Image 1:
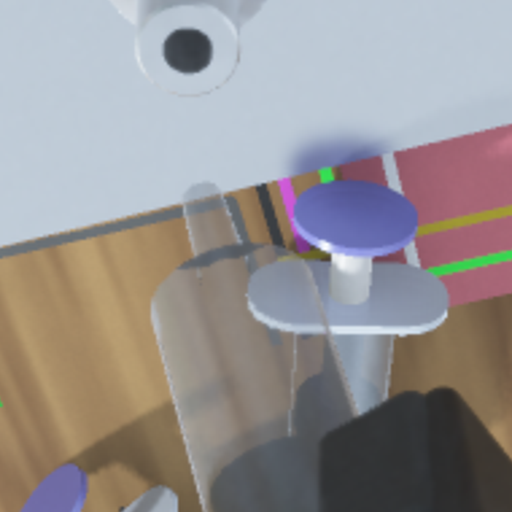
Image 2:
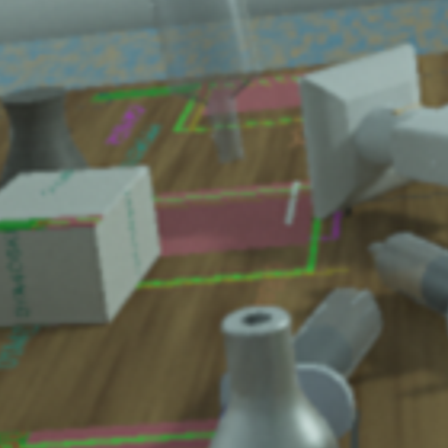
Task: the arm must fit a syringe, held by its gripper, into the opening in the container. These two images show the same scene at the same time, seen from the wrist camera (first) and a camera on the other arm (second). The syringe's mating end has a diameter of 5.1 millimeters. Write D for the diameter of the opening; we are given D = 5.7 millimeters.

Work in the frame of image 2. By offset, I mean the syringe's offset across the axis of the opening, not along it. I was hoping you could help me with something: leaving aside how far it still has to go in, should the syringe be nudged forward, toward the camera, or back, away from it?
forward

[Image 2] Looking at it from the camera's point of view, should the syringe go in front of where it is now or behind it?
front

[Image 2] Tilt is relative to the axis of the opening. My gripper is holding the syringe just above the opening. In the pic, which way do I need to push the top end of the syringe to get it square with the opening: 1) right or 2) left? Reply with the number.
1

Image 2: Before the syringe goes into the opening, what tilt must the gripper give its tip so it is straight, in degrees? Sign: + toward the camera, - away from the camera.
-18°

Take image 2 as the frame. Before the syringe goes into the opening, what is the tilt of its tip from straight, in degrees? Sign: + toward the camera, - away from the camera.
+18°

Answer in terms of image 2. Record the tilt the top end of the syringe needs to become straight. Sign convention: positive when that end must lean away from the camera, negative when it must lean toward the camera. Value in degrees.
-18°
